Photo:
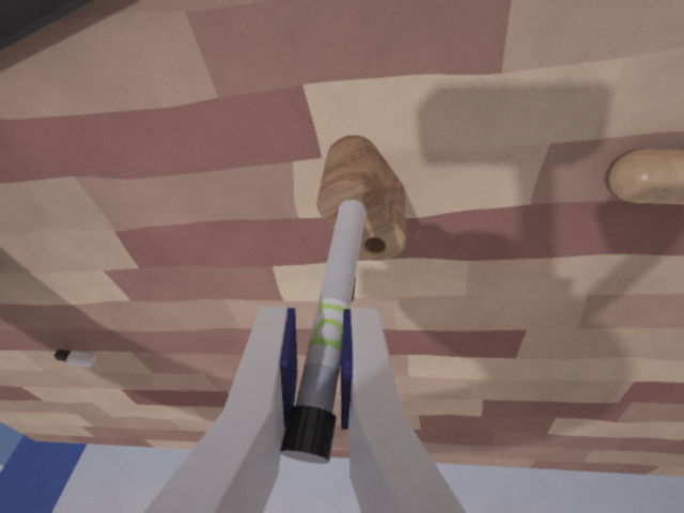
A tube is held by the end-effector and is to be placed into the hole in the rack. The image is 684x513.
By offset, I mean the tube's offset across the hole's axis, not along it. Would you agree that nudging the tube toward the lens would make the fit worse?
Yes
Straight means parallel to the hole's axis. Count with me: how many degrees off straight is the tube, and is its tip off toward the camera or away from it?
7.2 degrees, toward the camera.
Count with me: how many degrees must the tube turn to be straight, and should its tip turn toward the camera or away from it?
7.2 degrees, away from the camera.
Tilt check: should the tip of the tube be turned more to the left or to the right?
left
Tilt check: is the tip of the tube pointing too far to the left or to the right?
right
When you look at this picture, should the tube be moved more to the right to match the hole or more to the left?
right
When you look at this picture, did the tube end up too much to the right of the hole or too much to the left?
left
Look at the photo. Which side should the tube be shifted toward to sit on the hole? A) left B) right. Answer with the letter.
B
